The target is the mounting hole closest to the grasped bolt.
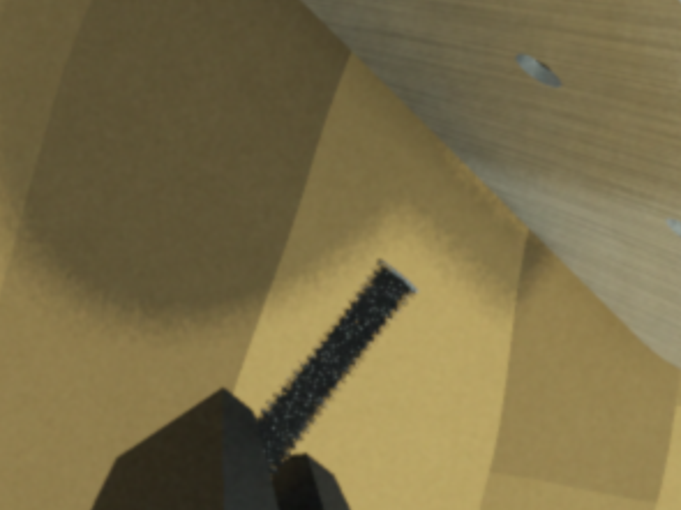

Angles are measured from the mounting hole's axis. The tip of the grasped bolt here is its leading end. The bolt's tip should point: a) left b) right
a
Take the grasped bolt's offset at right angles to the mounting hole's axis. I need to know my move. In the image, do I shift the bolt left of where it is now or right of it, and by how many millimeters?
Left of it, 0.6 mm
